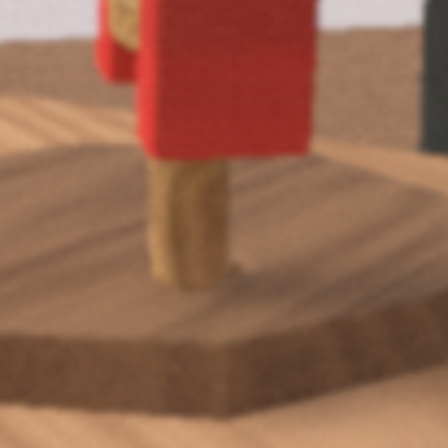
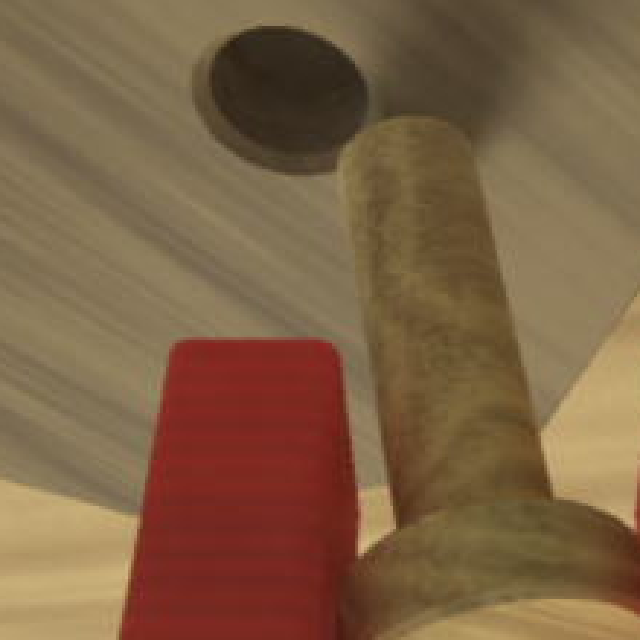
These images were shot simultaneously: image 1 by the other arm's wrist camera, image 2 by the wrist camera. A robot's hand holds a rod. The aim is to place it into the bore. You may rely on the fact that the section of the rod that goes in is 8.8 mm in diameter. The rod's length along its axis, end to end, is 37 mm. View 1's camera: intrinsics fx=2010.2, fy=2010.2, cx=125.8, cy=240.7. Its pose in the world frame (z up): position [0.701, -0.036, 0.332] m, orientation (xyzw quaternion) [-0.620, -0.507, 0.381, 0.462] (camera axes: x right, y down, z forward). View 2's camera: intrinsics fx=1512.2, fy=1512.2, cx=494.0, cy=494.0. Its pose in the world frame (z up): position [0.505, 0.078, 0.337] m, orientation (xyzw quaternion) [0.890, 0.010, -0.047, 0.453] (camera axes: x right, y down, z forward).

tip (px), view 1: (190, 273)
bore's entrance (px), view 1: (202, 262)
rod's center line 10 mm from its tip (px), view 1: (189, 197)
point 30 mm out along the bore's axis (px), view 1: (204, 6)
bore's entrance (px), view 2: (286, 102)
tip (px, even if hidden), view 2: (404, 158)
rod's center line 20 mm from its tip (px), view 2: (454, 411)
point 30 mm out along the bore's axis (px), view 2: (185, 486)
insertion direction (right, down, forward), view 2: [0.09, -0.81, 0.58]
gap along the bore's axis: 1.1 mm
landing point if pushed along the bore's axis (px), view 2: (406, 146)
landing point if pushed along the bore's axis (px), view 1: (190, 282)
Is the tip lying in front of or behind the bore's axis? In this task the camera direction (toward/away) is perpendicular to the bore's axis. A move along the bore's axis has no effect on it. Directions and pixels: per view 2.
behind
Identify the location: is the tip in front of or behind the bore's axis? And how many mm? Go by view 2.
behind, 1.0 mm
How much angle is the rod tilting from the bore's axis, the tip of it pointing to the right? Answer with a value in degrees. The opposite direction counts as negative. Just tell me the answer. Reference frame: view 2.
-16
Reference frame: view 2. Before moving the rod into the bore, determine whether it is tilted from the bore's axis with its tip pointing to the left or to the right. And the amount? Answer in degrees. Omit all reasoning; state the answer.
left, 16°
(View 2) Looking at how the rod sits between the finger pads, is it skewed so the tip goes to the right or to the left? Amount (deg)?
left, 10°
